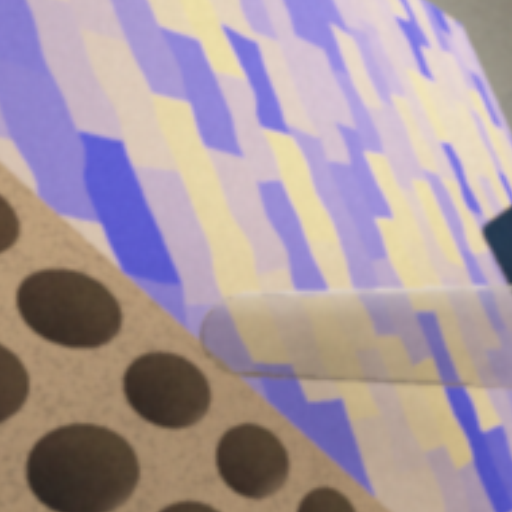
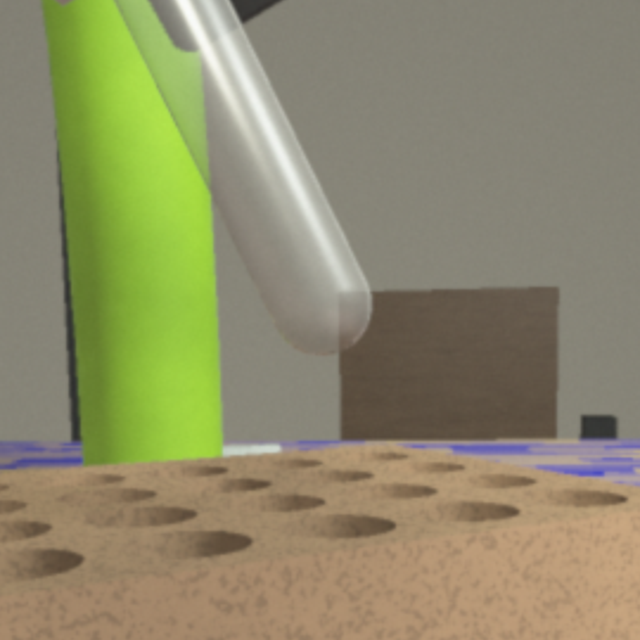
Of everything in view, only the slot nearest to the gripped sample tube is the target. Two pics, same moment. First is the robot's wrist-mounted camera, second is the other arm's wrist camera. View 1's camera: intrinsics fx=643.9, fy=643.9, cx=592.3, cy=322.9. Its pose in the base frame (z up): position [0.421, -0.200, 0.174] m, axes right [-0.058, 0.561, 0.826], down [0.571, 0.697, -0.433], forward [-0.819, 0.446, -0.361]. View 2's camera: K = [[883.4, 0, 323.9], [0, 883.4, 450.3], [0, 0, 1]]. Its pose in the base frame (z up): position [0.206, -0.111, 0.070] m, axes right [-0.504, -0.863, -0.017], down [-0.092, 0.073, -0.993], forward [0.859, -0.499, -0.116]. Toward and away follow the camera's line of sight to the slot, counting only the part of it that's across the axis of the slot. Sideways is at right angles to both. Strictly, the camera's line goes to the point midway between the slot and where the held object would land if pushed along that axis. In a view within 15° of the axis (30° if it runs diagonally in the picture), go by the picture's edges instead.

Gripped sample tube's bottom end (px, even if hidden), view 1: (220, 334)
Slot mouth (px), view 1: (169, 389)
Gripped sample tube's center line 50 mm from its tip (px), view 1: (433, 336)
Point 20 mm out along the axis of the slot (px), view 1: (226, 350)
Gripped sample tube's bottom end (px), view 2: (343, 349)
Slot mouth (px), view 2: (336, 525)
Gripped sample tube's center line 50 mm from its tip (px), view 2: (199, 57)
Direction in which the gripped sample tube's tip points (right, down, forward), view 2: [0.44, 0.90, 0.04]
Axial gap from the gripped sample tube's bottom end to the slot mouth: 26.9 mm
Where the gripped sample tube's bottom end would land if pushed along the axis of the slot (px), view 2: (345, 518)
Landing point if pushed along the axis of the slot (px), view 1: (140, 389)
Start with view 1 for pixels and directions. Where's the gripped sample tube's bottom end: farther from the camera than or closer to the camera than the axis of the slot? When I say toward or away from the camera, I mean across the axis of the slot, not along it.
Closer
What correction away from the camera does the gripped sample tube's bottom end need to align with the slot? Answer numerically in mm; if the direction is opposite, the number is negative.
4.8
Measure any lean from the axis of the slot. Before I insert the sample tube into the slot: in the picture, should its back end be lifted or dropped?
Lifted
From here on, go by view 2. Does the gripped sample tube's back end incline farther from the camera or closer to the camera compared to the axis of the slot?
Farther
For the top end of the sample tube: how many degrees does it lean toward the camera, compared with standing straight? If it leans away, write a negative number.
-4°
